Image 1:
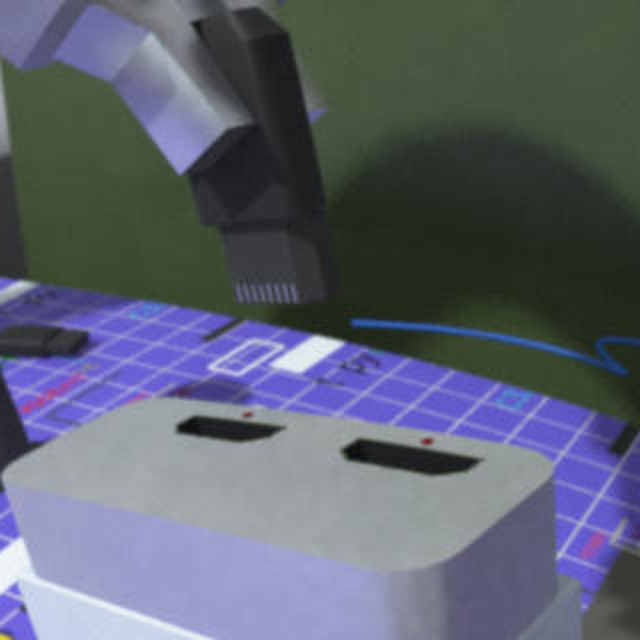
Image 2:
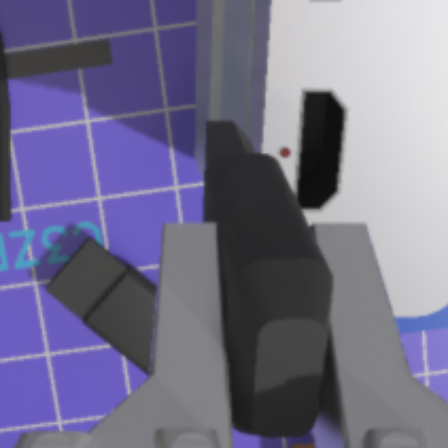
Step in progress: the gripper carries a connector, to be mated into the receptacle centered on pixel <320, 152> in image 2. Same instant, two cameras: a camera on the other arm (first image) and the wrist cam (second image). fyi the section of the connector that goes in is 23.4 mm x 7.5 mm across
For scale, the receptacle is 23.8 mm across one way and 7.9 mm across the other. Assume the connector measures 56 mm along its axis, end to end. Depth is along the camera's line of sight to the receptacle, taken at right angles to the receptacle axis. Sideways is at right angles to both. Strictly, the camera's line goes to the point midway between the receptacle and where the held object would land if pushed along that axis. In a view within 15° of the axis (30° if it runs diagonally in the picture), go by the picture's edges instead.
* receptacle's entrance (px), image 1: (223, 429)
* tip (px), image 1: (281, 298)
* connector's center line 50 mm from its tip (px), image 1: (221, 46)
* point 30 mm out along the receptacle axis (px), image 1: (189, 276)
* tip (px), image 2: (225, 185)
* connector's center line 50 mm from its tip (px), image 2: (278, 351)
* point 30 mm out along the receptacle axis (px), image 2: (355, 219)
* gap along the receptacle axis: 1.98 cm
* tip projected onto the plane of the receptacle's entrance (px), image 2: (215, 144)
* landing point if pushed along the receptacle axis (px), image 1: (299, 392)
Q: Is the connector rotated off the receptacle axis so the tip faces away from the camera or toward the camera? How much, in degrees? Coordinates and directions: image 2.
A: toward, 2 deg
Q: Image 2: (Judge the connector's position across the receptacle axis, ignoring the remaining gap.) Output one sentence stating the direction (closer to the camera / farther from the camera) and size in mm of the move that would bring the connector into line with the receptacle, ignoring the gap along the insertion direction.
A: Move it 9.4 mm farther from the camera.
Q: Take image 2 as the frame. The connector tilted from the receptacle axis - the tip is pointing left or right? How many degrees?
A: left, 1 deg
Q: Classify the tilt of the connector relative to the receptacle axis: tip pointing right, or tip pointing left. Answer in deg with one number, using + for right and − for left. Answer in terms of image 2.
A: -1
